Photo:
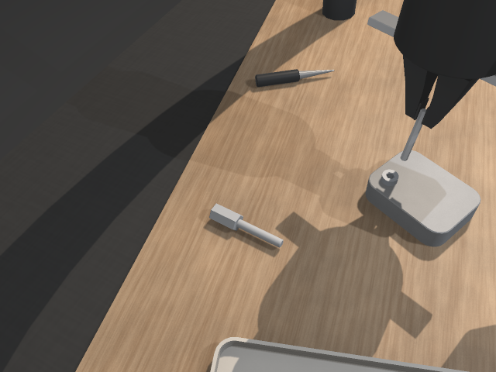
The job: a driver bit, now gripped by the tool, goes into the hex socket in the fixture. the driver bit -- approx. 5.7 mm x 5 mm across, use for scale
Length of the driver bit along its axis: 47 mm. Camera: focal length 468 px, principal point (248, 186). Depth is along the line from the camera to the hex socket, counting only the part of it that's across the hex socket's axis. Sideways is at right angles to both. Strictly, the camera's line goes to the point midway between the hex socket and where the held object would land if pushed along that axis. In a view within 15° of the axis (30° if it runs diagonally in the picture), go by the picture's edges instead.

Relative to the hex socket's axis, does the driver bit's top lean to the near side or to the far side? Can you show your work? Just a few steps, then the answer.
Leading end at (403, 159)
30 mm back along its center line: (416, 128)
If it were straight, that would be at (412, 131)
The difference has a component of 4.4 px to the far side
At about 0.91 px/mm, that's 4.4 / 0.91 = 4.8 mm
Its top leans asin(4.8 / 30) = 9° that way, so its leading end points to the near side
So: Far side

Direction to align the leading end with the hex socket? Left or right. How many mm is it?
Left, 6.1 mm

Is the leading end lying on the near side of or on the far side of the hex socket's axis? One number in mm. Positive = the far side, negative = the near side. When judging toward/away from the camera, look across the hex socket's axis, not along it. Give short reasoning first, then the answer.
Leading end at (403, 159), hex socket at (390, 175)
Gap along the axis ≈ 10.0 mm
Pushed straight in, it lands at (401, 167)
Its miss has a component of 10.3 px to the far side
Scale that way ≈ 0.92 px/mm
Offset = 10.3 / 0.92 = 11.2 mm
So: 11.2

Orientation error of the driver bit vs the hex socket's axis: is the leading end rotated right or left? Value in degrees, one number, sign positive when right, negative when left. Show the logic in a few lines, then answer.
Leading end at (403, 159)
30 mm back along its center line: (416, 128)
If it were straight, that would be at (412, 131)
The difference has a component of 3.7 px right
At about 1.41 px/mm, that's 3.7 / 1.41 = 2.6 mm
Its top leans asin(2.6 / 30) = 5° that way, so its leading end points left
So: -5

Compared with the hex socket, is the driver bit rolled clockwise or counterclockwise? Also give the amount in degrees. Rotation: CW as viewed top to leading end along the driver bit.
Unclear from this view: probably between 14° clockwise and 30° counterclockwise. A closer look or another angle would help.
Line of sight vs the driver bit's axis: 54°
